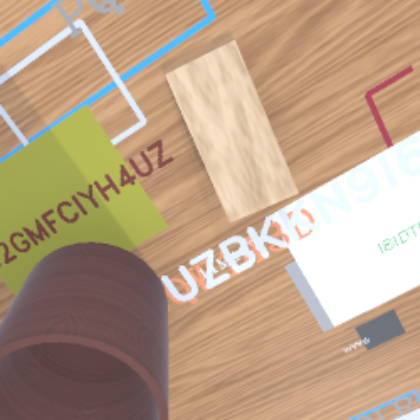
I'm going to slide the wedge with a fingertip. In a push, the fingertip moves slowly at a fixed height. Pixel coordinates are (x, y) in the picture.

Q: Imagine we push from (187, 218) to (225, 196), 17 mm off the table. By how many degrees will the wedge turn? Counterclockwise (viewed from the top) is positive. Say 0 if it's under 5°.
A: 10
